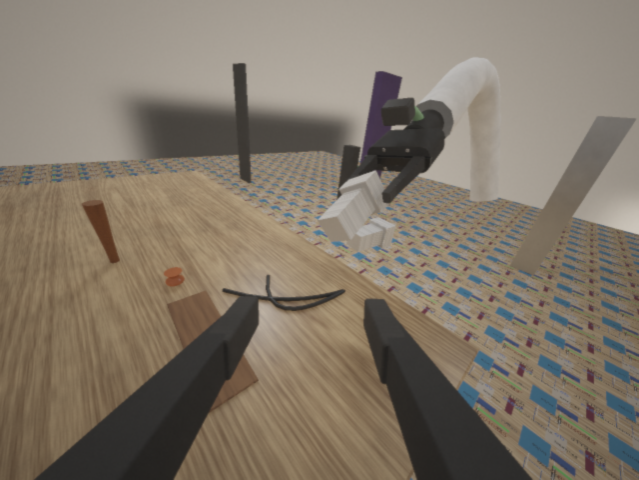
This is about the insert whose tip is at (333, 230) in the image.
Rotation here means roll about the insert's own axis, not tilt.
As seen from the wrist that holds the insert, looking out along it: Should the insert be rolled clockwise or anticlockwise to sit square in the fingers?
anticlockwise
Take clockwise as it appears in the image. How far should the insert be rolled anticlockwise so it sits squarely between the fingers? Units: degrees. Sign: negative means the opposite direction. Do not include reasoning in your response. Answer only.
-21
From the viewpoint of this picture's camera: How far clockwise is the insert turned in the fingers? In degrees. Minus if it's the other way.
-21
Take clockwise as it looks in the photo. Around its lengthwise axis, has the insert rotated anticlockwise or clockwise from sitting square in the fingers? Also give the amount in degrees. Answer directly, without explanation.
21° anticlockwise
